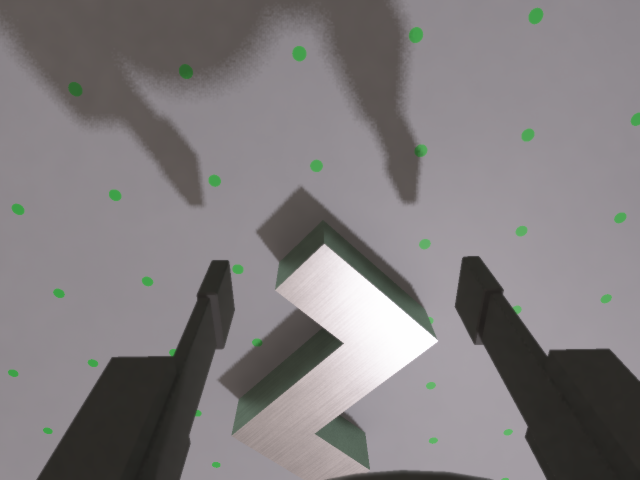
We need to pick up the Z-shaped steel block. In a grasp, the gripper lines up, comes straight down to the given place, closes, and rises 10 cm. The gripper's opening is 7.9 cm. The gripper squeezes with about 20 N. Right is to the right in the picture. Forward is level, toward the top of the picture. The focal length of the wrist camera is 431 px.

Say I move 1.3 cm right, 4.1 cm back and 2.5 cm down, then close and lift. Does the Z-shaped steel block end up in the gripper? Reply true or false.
true
